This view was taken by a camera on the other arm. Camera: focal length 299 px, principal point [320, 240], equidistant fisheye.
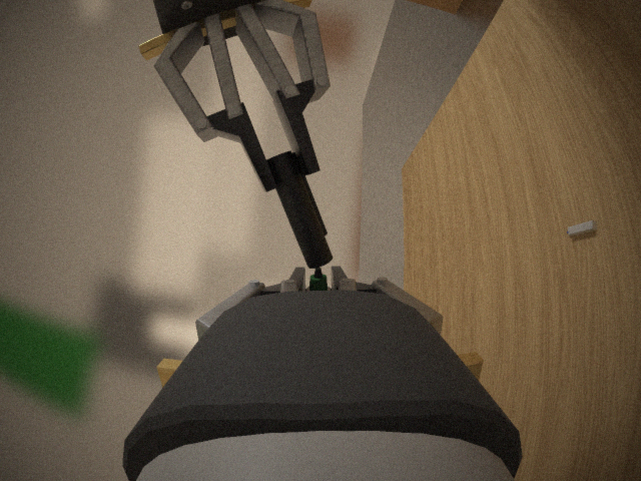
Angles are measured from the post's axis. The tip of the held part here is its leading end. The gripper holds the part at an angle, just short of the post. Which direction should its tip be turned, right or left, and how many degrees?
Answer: Left, 20 degrees
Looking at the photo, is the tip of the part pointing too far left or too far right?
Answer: It's pointing too far right.
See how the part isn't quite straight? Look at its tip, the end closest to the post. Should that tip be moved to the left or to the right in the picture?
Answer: Left
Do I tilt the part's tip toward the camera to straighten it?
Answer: No.
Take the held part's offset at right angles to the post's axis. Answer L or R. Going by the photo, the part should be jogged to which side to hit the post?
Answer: L
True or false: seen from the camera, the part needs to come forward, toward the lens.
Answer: False
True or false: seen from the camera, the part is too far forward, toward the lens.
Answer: True
